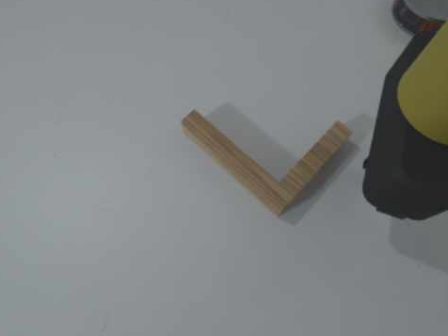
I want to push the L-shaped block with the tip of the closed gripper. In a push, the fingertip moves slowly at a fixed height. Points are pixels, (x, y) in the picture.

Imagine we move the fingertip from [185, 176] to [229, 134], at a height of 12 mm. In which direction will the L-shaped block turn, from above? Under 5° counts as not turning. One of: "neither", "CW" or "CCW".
CW
